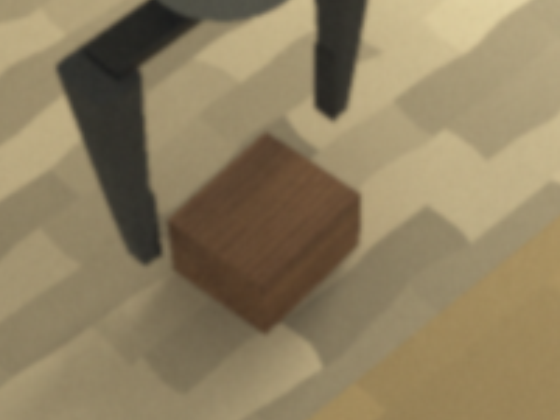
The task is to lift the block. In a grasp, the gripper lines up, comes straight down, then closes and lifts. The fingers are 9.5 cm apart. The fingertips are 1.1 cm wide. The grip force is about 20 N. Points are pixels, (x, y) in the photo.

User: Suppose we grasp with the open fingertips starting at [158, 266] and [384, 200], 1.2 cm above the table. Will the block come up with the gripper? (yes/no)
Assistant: yes
